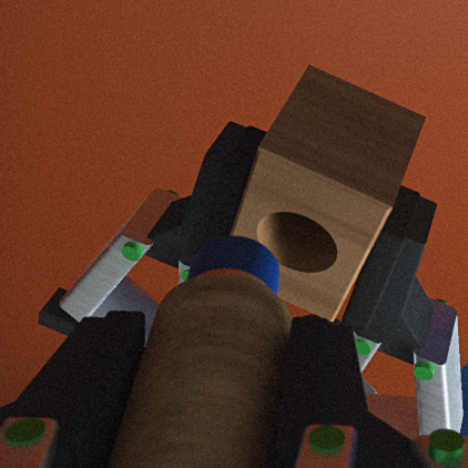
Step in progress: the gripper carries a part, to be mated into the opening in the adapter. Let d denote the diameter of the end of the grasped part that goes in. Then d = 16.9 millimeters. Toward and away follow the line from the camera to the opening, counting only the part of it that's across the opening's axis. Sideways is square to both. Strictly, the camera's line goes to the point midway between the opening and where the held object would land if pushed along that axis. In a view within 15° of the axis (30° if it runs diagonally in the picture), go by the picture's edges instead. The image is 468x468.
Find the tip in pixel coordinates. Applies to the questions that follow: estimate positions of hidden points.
[235, 269]

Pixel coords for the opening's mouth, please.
[296, 243]

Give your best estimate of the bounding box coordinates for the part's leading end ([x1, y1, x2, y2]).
[193, 235, 277, 301]

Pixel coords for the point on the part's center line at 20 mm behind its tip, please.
[219, 347]

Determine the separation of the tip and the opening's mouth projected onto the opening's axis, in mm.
11.7

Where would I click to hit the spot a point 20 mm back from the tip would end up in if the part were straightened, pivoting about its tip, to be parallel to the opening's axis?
[187, 357]

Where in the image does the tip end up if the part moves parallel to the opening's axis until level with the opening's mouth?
[259, 225]

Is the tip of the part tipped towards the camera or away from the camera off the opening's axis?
away

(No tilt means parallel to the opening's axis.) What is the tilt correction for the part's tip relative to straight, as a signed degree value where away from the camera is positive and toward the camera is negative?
-16°

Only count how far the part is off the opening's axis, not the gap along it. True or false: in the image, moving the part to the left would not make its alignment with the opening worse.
False

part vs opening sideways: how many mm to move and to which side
8.3 mm, right

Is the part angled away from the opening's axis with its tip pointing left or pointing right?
left

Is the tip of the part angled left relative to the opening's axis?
yes
